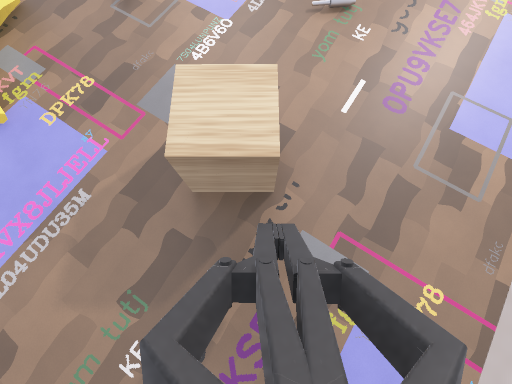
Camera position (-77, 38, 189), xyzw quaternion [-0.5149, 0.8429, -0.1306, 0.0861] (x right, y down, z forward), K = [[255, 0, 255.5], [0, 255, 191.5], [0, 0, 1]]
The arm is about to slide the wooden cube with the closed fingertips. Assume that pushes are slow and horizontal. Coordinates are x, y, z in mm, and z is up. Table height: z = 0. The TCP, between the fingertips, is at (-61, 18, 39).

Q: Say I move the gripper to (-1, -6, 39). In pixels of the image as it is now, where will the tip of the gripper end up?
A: (265, 136)

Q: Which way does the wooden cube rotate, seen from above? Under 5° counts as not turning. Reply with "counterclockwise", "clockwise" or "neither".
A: counterclockwise

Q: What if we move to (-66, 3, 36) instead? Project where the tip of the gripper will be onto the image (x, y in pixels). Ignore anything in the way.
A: (302, 231)

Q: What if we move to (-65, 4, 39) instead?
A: (301, 228)
